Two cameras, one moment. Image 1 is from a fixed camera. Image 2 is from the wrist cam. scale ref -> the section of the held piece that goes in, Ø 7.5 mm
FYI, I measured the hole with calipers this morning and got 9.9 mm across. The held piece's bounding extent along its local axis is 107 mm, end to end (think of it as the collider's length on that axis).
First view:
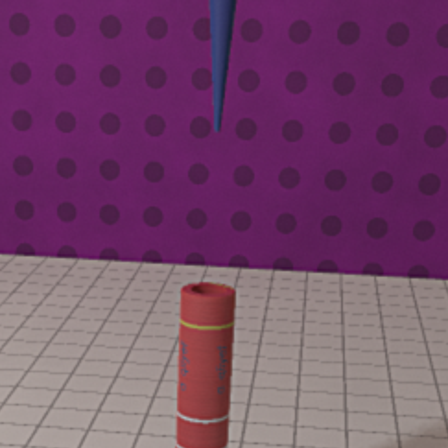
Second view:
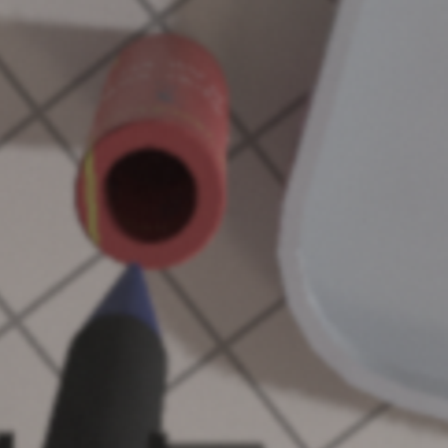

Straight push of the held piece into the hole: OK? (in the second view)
Yes. It's lined up and straight, so push it straight in.
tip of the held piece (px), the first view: [217, 131]
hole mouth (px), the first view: [208, 289]
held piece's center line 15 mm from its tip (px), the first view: [220, 70]
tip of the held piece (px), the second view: [133, 270]
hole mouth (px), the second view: [149, 195]
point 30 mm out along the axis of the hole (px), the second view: [140, 250]
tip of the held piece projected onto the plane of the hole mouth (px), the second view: [147, 191]
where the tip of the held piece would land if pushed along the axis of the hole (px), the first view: [210, 289]
